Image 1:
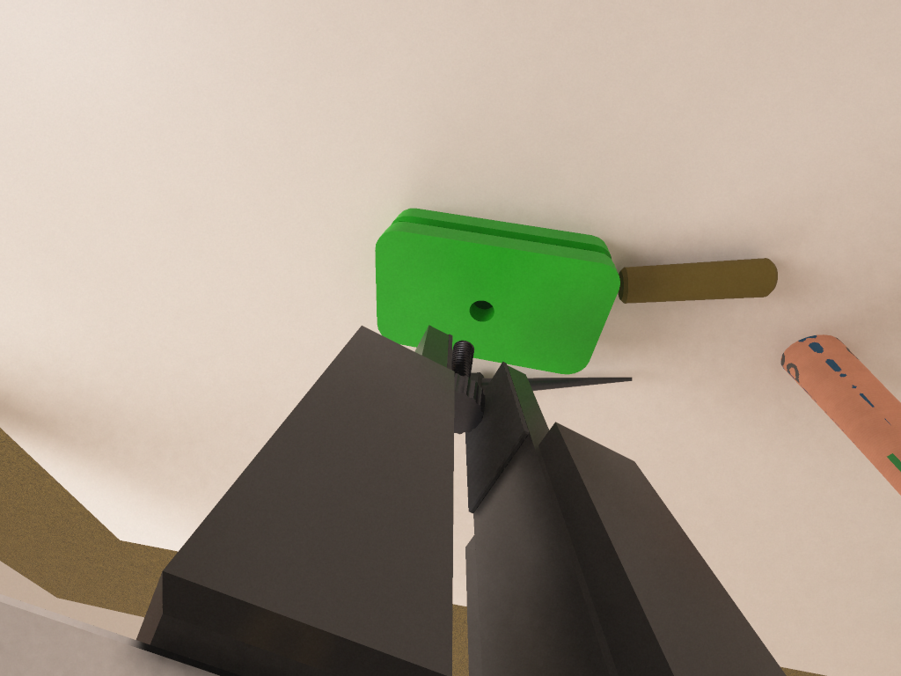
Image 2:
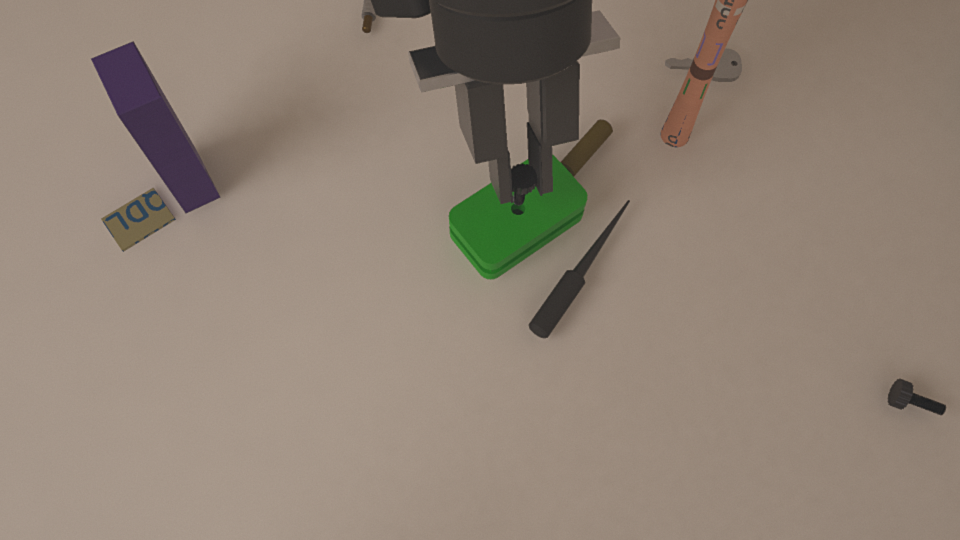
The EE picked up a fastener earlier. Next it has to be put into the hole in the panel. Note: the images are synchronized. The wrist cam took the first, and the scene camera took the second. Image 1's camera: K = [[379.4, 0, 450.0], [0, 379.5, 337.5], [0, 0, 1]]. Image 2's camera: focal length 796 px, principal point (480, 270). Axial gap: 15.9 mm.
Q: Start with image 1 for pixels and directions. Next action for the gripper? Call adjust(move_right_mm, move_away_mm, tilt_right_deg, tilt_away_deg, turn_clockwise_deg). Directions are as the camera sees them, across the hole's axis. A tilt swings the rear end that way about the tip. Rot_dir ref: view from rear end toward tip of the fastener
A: adjust(2.8, -2.8, -2, -1, 0)
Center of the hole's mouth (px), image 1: (481, 311)
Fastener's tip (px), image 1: (463, 348)
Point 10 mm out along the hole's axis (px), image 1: (478, 330)
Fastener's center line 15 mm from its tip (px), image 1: (456, 386)
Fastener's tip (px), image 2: (518, 200)
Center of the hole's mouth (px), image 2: (518, 208)
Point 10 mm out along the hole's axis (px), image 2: (519, 199)
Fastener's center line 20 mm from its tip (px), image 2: (522, 180)
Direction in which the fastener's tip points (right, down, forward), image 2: [-0.04, 0.41, 0.91]
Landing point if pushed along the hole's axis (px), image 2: (516, 215)
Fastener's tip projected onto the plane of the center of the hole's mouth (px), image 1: (471, 317)
